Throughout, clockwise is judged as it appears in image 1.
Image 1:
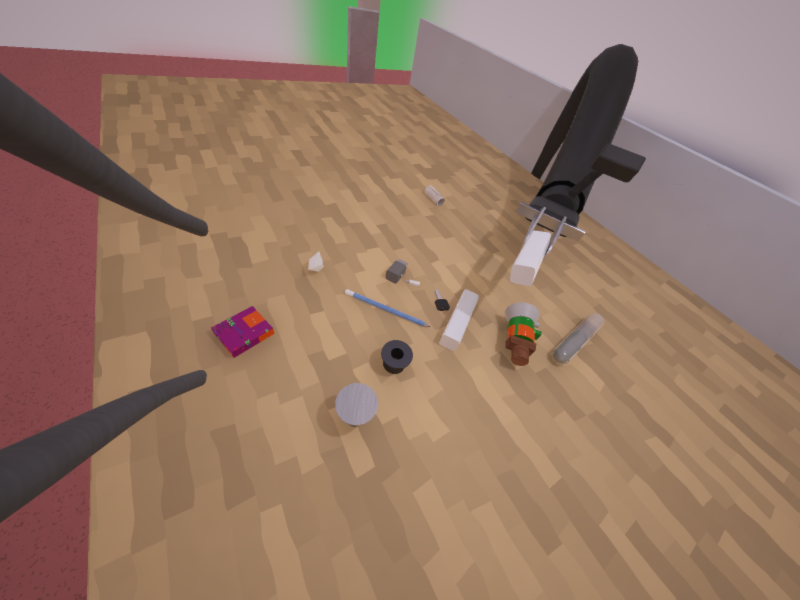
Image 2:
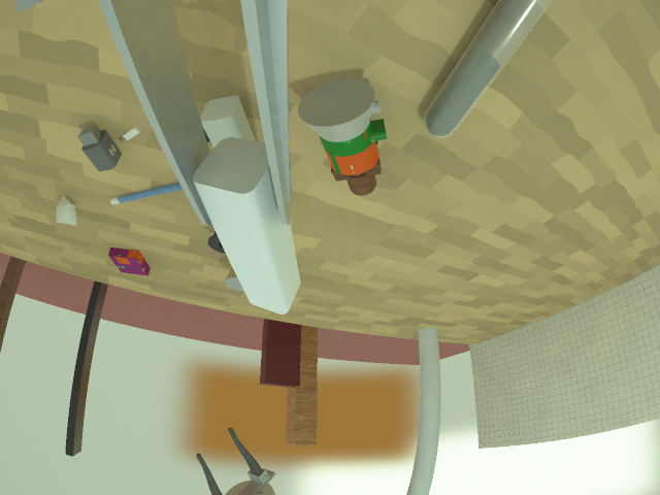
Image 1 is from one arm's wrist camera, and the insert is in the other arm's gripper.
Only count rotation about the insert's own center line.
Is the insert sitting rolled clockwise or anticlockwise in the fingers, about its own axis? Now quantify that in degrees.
19.1° anticlockwise
